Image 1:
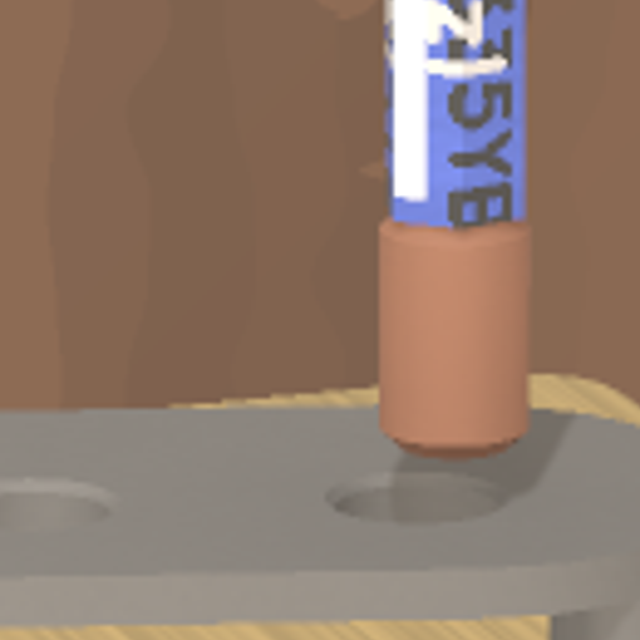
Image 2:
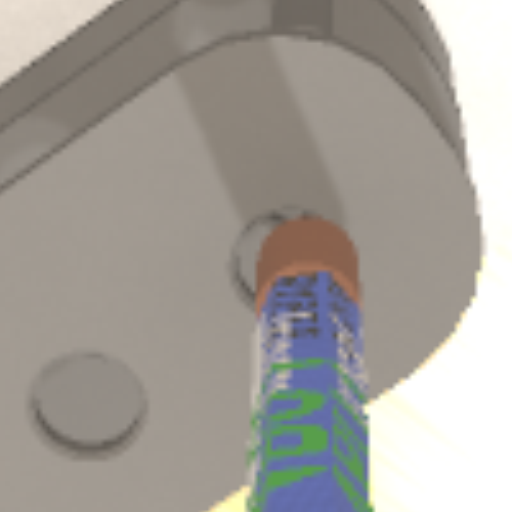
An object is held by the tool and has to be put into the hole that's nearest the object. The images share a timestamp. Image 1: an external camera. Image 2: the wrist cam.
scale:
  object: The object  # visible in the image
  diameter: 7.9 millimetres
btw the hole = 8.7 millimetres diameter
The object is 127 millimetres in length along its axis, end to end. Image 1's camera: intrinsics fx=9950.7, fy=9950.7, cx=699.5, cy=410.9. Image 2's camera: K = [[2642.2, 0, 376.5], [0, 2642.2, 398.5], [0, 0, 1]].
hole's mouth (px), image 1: (417, 497)
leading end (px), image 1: (454, 444)
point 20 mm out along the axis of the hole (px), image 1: (417, 128)
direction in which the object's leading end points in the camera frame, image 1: [-0.01, 0.96, 0.27]
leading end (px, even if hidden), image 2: (307, 260)
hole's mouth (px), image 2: (290, 266)
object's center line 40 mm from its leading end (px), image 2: (308, 466)
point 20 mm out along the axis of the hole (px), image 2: (289, 358)
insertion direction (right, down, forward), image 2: [-0.03, -0.38, 0.92]
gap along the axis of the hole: 2.8 mm
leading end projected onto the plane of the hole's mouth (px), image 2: (307, 249)
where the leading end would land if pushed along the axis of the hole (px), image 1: (454, 495)
